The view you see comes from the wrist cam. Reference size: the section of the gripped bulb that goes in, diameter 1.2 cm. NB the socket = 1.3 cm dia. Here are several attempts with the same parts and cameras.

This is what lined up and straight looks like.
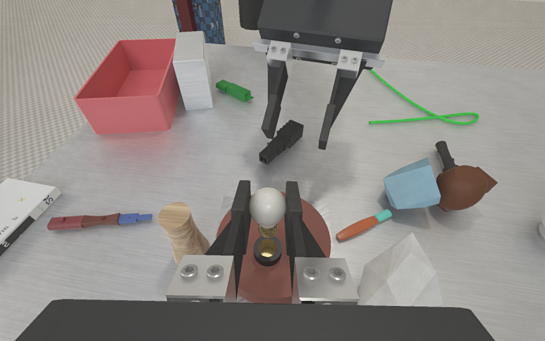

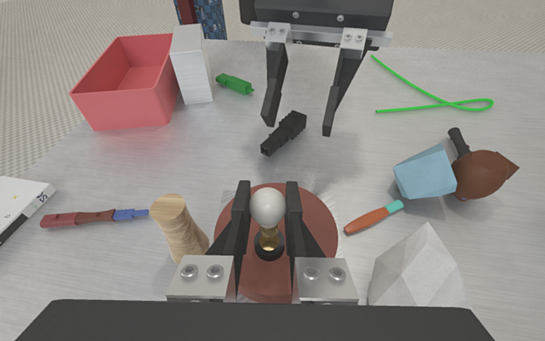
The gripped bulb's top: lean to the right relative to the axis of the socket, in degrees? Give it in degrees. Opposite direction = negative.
0
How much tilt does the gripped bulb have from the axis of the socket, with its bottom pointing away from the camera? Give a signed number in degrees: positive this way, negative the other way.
0
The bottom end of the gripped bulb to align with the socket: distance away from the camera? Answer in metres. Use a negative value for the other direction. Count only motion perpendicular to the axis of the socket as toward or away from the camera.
-0.0028

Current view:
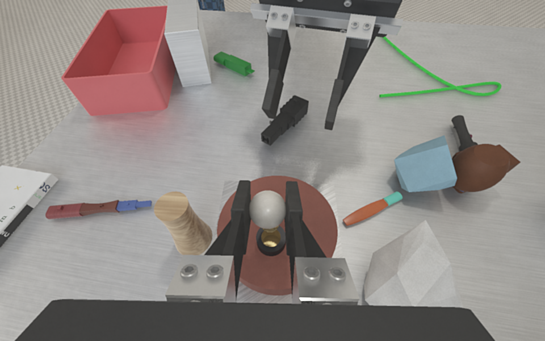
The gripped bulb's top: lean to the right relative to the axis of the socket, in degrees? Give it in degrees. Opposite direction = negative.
-2
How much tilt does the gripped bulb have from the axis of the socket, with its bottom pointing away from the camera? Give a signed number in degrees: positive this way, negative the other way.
+6
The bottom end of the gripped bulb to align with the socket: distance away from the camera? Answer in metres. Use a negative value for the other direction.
-0.0045

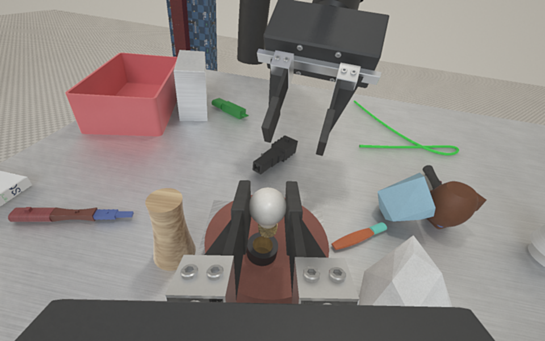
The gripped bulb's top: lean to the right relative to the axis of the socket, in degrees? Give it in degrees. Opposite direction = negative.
-5
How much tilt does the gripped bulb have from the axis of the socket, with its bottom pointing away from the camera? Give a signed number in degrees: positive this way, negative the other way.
+10
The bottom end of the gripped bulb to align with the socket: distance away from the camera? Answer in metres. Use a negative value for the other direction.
-0.0037

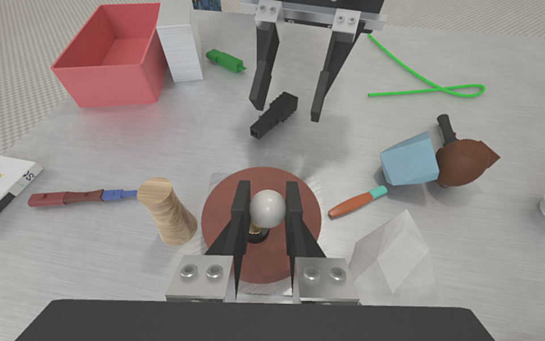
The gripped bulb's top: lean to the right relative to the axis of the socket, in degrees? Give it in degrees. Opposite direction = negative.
+21
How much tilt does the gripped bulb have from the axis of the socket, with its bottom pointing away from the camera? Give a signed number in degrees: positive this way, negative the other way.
+7
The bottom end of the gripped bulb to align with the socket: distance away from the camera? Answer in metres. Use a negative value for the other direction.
+0.0040

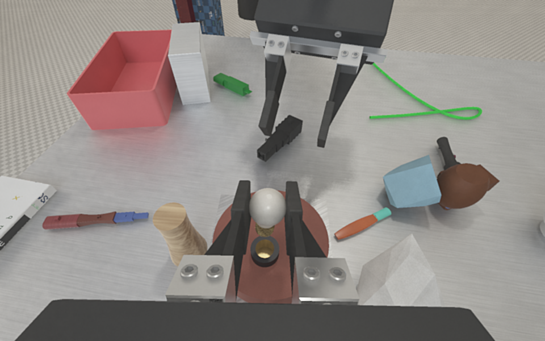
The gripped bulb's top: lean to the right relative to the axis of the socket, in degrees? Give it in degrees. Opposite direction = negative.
+5
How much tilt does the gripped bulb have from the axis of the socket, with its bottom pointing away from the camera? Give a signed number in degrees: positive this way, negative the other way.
0
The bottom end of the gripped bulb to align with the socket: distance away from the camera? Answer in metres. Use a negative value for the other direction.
-0.0030

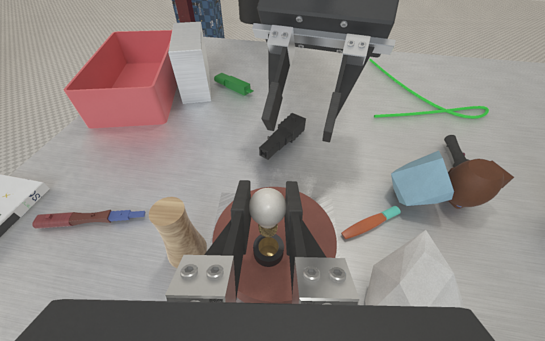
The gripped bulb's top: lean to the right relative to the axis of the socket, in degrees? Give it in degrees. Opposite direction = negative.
-1
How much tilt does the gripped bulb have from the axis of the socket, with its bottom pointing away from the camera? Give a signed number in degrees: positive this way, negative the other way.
+1
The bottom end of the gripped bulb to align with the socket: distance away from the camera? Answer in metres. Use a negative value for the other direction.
-0.0062

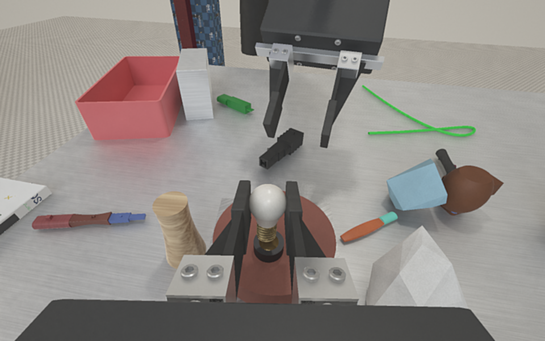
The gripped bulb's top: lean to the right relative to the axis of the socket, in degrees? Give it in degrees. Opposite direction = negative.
+1
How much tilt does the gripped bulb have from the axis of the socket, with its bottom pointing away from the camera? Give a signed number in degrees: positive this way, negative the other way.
-7
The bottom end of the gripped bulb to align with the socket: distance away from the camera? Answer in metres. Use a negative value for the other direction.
+0.0039
